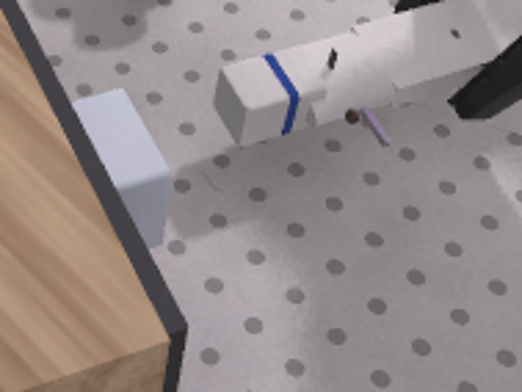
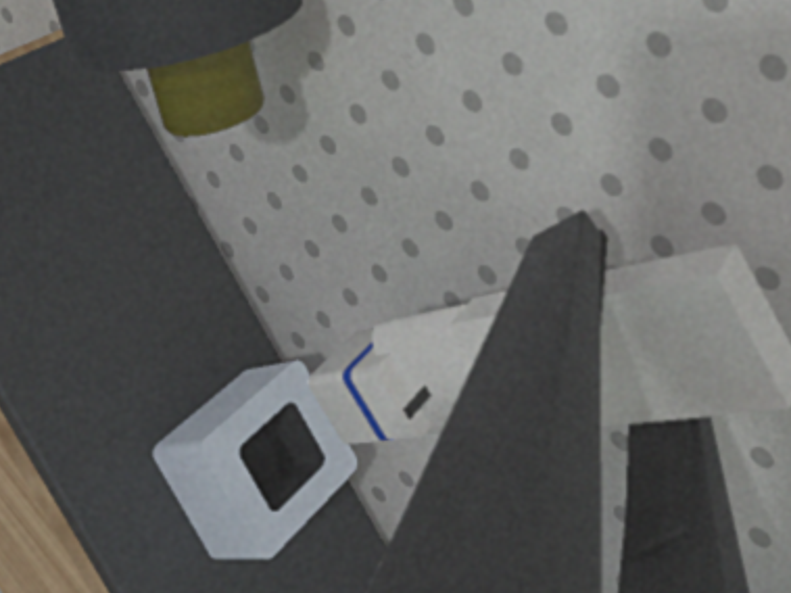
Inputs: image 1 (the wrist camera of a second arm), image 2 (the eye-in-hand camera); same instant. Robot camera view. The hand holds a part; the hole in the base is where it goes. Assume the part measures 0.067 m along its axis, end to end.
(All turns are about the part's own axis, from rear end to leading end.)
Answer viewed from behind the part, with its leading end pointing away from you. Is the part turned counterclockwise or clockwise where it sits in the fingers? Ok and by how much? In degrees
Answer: 8° clockwise
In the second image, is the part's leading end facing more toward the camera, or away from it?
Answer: Away
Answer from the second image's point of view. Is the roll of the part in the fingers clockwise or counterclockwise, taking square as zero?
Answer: Clockwise
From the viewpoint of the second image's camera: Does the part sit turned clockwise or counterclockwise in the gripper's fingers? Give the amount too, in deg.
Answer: 8° clockwise
